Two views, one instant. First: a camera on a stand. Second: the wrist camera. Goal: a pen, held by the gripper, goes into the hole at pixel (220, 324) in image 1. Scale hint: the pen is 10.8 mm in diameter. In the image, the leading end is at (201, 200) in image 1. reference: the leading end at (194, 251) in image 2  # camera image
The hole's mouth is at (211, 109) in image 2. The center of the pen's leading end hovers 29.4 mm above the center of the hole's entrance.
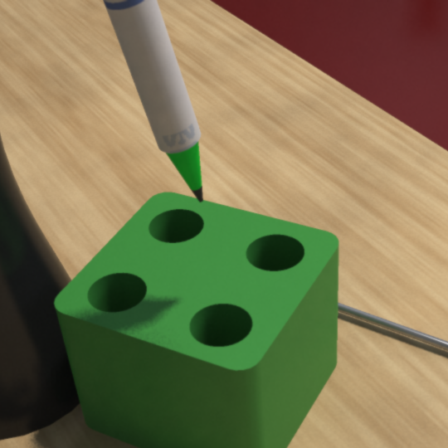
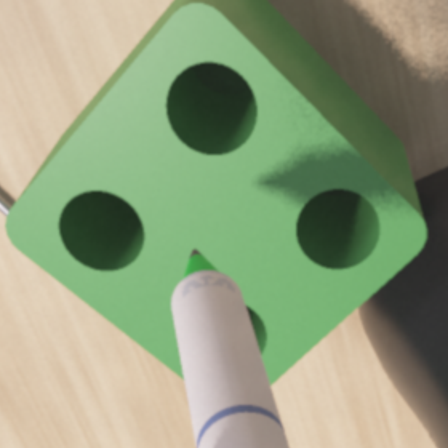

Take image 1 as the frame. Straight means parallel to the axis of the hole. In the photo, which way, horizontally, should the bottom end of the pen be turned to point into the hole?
Left

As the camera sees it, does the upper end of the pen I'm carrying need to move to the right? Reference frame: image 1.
Yes

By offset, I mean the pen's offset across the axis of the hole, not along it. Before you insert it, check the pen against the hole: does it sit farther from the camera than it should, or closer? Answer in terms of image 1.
Farther

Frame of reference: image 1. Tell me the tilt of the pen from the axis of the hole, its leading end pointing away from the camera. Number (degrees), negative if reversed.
1

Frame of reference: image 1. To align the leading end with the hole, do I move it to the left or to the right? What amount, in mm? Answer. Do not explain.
Right, 2 mm

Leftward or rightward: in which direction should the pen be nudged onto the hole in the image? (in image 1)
Rightward
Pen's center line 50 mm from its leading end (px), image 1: (138, 23)
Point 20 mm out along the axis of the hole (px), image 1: (215, 266)
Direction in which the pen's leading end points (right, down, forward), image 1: [0.28, 0.68, 0.67]
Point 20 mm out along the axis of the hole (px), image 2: (202, 143)
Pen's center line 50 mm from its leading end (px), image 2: (234, 413)
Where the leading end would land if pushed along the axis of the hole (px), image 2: (209, 190)
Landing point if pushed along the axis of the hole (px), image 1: (210, 288)
